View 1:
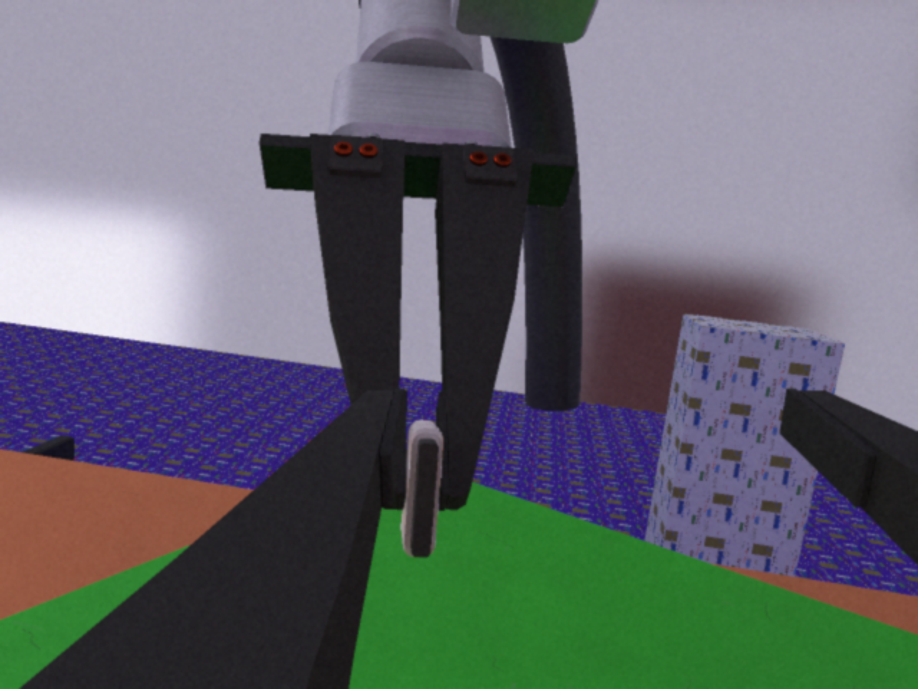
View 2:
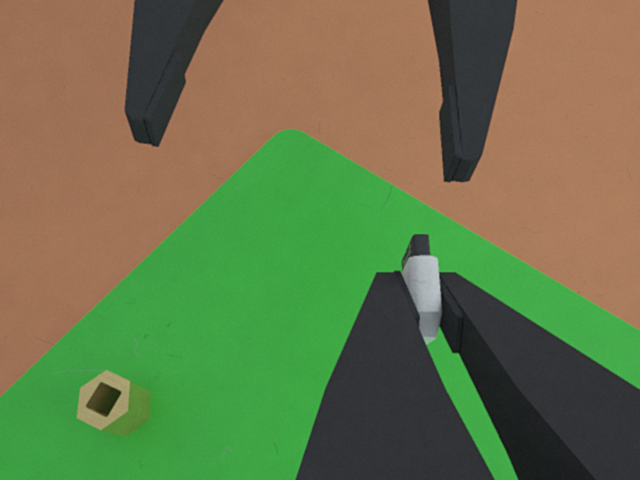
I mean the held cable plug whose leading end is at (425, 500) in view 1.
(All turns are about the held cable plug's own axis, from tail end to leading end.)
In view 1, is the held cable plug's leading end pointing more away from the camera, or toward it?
toward
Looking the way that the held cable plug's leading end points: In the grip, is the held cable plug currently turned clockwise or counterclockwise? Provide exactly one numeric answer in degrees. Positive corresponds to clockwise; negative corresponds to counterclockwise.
-2
